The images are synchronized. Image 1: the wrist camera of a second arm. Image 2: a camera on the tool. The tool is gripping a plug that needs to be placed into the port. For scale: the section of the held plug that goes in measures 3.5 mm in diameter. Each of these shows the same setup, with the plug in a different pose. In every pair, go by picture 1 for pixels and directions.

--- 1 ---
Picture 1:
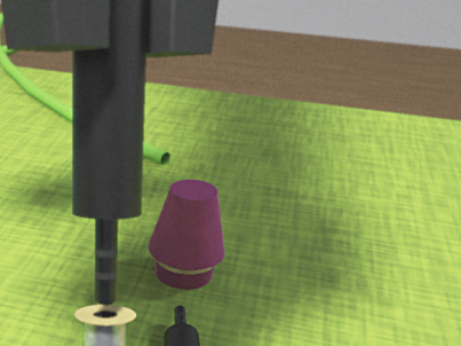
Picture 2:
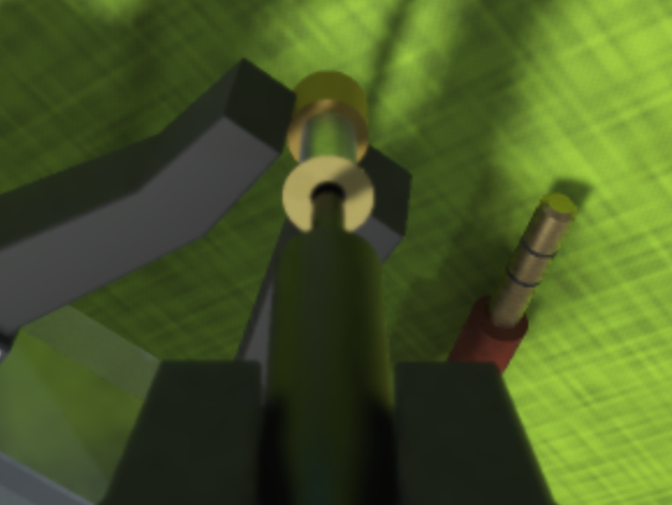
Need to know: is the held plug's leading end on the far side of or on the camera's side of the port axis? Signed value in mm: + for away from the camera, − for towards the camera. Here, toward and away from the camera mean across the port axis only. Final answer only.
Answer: 0.0

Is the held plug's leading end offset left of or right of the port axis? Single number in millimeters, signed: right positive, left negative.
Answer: 0.0
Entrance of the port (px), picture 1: [105, 314]
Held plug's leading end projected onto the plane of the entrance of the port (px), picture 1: [105, 314]

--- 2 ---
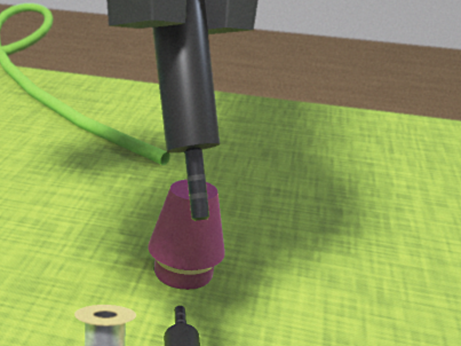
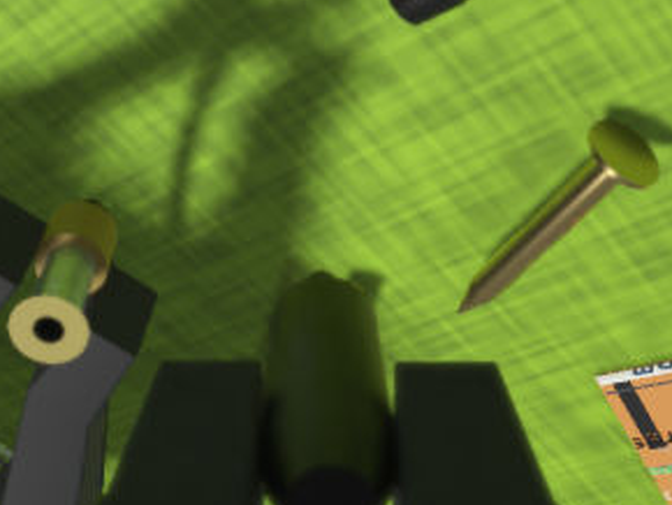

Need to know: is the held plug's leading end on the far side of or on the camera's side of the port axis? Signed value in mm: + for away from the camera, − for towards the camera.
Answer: +31.0

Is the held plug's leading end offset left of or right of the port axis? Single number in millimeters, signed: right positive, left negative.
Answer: +15.9
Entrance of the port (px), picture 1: [105, 314]
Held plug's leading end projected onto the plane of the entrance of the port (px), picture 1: [198, 268]

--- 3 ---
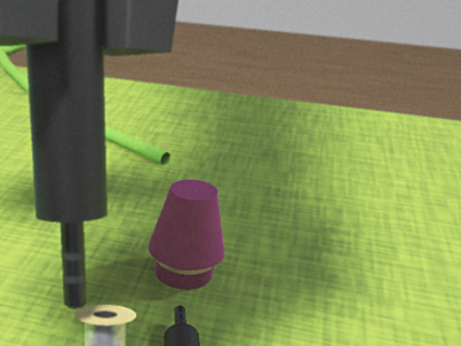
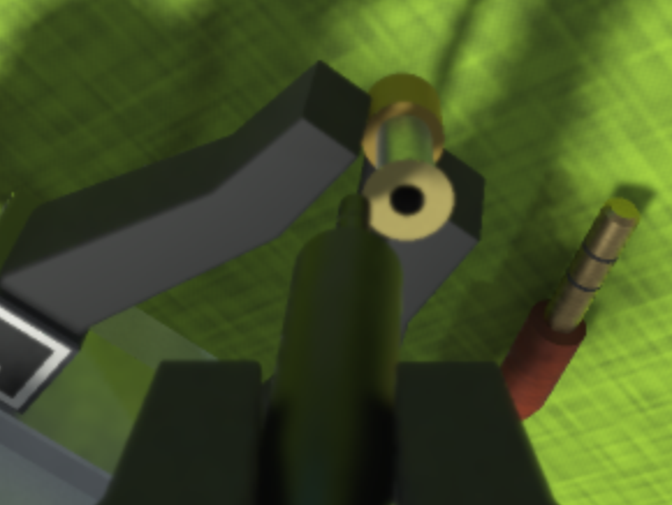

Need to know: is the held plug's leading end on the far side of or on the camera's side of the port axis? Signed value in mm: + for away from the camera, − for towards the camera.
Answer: -2.9

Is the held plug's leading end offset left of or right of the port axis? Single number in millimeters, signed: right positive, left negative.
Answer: -4.6
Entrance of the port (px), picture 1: [105, 314]
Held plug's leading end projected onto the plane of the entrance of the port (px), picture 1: [75, 320]
